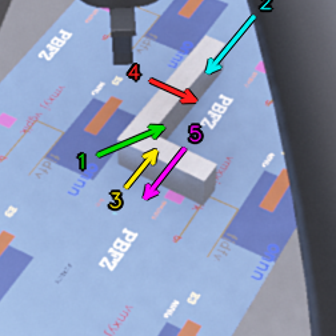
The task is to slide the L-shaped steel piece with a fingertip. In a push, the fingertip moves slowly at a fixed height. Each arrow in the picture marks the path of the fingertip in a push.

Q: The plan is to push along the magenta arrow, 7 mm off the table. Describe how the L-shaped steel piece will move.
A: It slides, and turns clockwise by about 15° (seen from above).
